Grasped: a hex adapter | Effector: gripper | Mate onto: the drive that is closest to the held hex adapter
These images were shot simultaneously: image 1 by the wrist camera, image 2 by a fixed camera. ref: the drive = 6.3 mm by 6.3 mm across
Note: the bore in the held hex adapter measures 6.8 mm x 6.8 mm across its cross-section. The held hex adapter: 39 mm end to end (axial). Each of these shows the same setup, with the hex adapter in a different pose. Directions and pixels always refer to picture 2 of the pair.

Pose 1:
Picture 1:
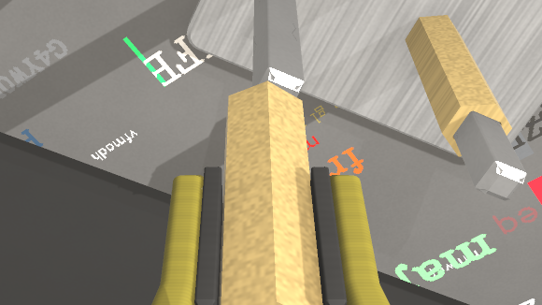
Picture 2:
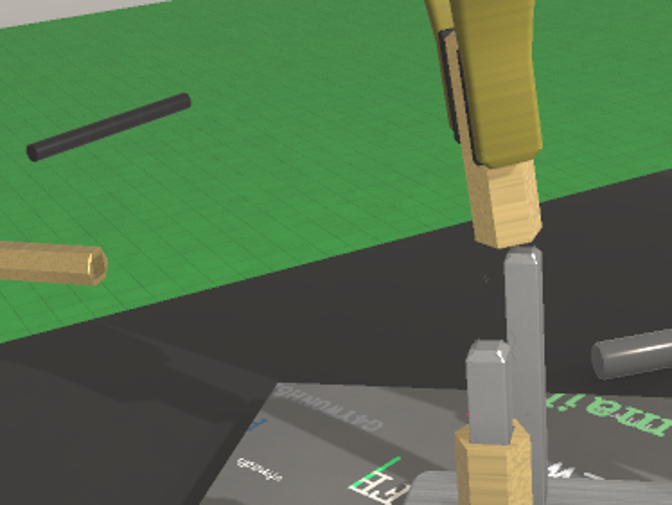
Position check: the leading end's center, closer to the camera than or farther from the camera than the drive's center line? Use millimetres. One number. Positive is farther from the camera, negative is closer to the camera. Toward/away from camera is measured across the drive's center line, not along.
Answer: 2
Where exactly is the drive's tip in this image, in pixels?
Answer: (522, 250)
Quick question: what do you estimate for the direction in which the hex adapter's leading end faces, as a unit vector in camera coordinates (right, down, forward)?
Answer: [0.16, 0.88, 0.45]

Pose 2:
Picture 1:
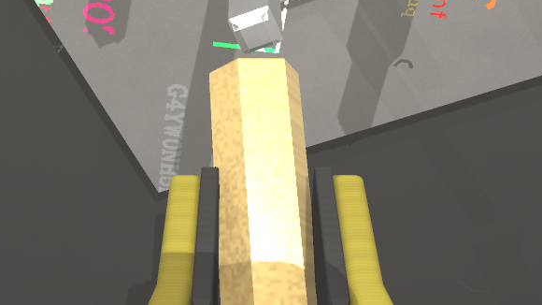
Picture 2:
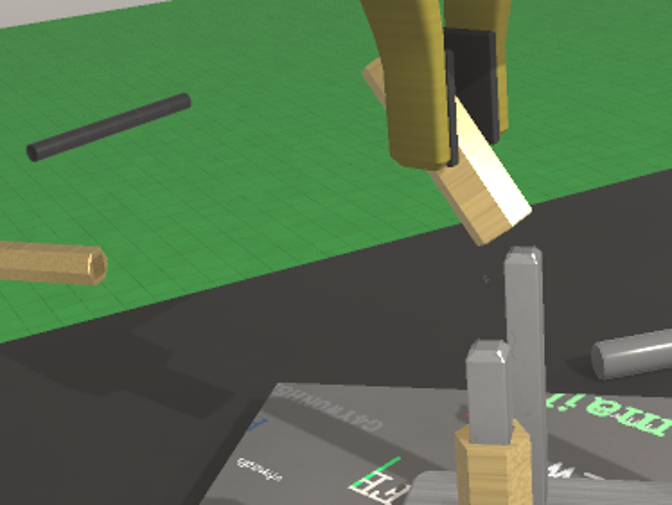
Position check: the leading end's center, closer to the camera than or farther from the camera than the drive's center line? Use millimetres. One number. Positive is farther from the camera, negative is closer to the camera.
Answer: 2
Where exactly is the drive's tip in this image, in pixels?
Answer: (522, 250)
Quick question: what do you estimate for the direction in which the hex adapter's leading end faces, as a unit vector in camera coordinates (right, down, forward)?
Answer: [0.56, 0.82, 0.09]

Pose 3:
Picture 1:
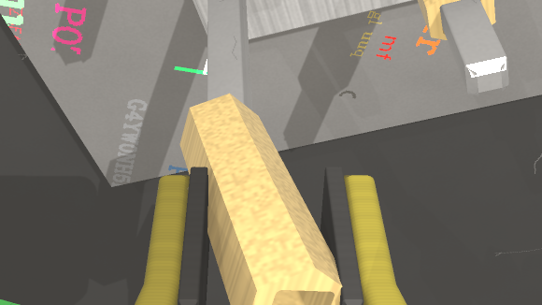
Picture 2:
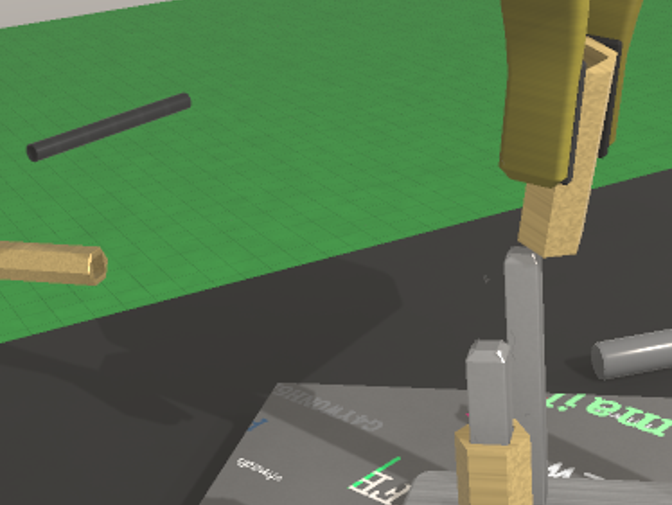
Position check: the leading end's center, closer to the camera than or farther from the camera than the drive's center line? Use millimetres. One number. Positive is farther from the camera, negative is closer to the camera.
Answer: 0
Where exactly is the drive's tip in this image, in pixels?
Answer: (522, 250)
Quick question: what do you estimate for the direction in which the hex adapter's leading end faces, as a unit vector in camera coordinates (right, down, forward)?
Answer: [-0.07, 0.73, 0.68]

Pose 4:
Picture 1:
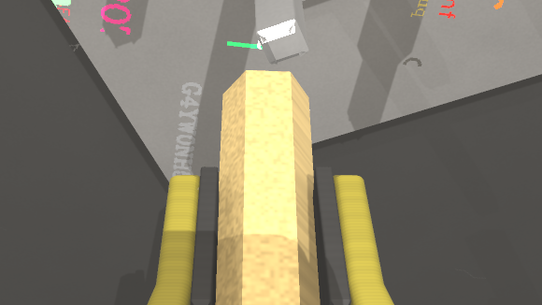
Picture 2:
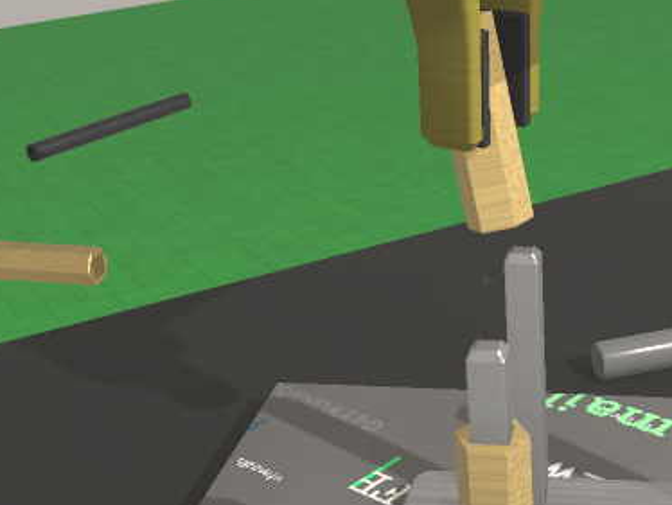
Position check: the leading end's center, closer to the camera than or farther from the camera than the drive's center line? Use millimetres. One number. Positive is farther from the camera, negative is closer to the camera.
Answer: 5
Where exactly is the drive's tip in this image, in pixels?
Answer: (522, 250)
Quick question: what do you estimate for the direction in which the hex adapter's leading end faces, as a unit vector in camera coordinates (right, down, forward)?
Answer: [0.22, 0.93, 0.29]

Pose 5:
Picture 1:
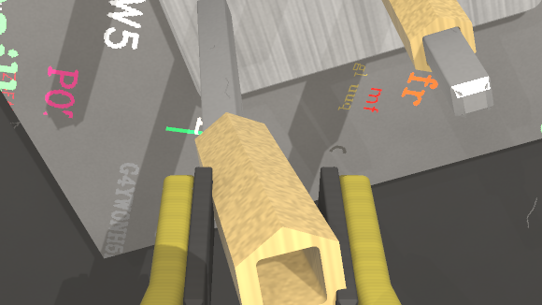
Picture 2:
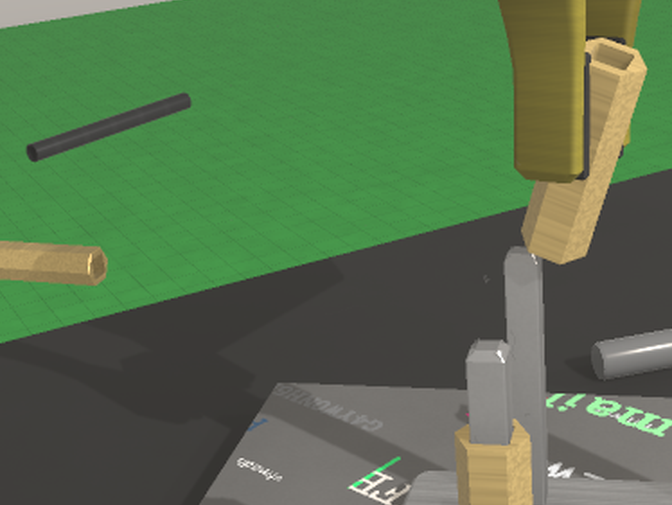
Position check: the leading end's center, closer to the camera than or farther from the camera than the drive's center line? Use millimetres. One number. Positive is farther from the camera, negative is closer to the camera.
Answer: -3
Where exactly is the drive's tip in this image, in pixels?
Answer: (522, 250)
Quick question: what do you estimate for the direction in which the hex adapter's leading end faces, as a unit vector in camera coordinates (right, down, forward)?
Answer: [-0.19, 0.76, 0.63]

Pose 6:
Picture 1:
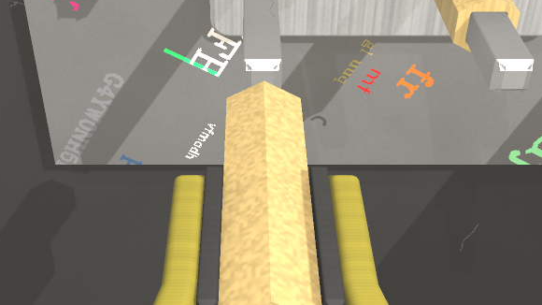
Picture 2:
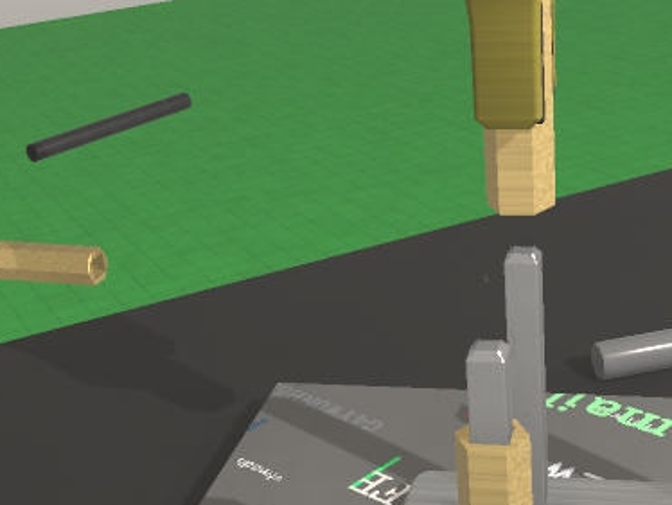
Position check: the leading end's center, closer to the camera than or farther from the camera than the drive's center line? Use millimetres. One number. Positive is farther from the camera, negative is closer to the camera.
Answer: 0
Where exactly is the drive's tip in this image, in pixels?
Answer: (522, 250)
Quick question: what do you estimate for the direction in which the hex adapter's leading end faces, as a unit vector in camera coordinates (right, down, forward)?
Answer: [0.07, 0.90, 0.42]
